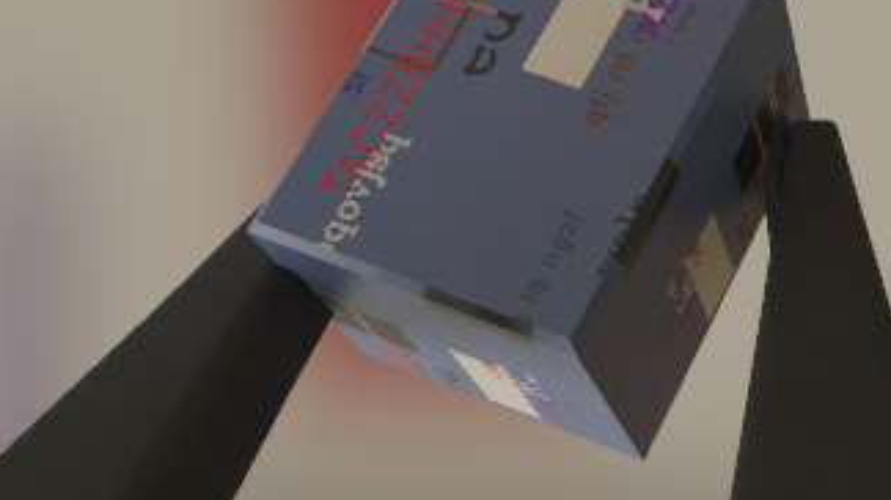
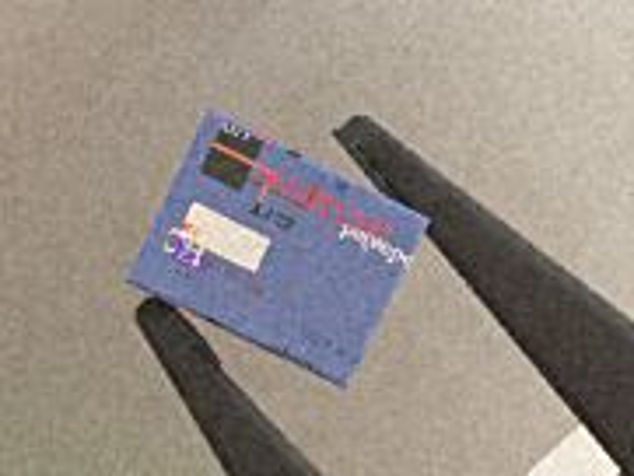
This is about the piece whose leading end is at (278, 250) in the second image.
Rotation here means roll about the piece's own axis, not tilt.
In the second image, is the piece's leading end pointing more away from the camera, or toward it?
Toward
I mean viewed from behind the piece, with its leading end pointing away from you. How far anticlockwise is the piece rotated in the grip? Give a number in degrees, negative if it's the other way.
-23
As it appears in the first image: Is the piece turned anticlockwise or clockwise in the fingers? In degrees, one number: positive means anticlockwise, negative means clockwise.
-23
